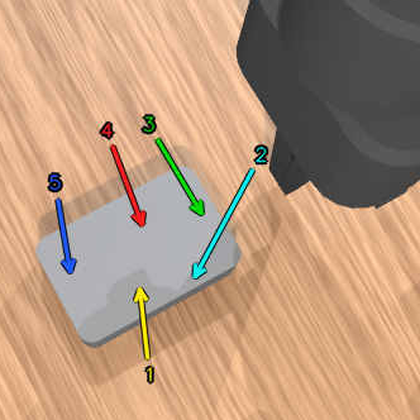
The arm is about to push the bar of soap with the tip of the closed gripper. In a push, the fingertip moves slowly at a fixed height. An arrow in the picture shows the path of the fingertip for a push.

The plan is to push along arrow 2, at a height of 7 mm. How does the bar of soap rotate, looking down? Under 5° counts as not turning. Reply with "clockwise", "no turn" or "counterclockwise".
clockwise

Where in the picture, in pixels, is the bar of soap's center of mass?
(138, 257)

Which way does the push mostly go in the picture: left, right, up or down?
down

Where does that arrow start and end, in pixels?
From (252, 170) to (195, 276)
